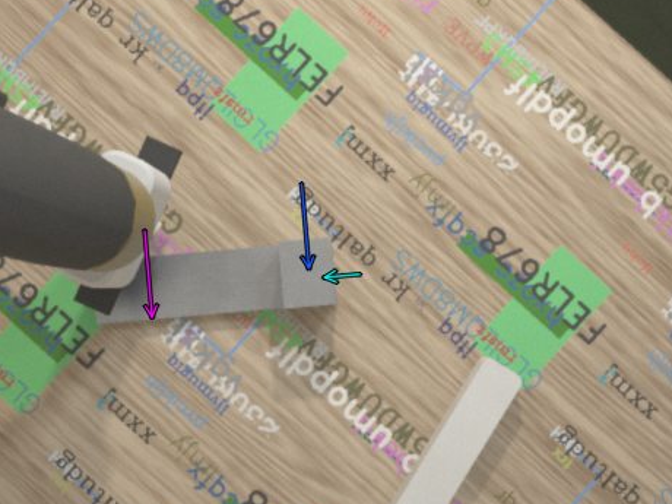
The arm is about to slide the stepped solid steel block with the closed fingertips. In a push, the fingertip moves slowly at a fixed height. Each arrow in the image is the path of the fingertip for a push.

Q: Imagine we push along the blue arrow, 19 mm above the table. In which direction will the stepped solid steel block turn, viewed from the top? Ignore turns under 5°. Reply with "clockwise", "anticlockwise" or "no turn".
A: clockwise
